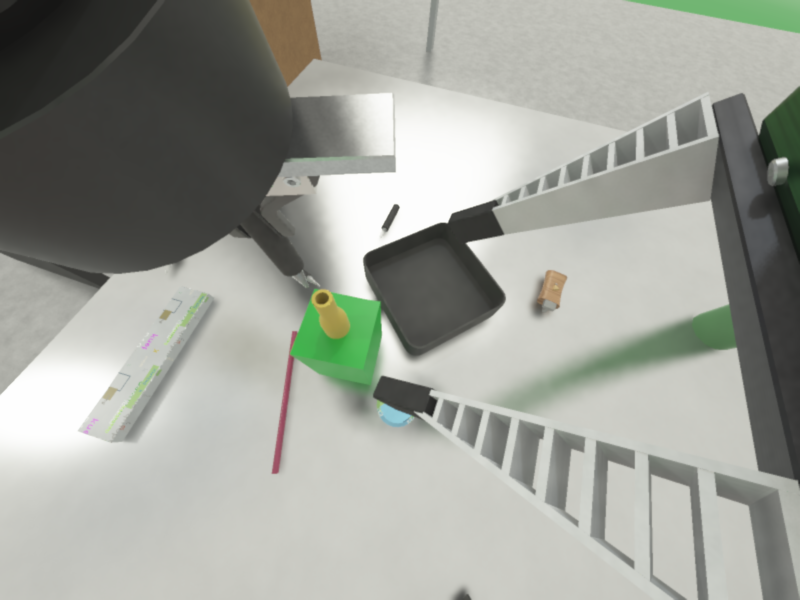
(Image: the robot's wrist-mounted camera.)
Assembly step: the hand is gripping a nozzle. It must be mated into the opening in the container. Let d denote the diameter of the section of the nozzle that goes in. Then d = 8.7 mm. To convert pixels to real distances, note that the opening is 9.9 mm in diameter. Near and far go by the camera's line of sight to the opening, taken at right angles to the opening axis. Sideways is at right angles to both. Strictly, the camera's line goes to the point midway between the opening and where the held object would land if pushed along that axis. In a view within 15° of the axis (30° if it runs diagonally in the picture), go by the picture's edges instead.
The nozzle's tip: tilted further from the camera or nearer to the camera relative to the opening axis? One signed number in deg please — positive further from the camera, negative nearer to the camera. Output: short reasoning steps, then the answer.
If it were straight, the nozzle would be seen about 32° from end-on
It's seen about 35° from end-on
Its rear end leans 35 - 32 = 3° further from the camera, so its tip points nearer to the camera
Final answer: -3
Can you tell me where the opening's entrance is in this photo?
[322, 298]
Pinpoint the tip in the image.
[307, 286]
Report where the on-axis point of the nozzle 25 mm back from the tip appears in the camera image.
[291, 265]
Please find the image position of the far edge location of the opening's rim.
[319, 293]
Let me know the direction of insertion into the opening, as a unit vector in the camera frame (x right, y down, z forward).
[-0.04, 0.42, 0.91]
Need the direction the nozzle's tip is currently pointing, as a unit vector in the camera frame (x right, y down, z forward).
[0.03, 0.42, 0.91]
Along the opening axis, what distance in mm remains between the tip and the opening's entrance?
23.5 mm
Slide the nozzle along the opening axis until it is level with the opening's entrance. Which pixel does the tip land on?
[316, 302]
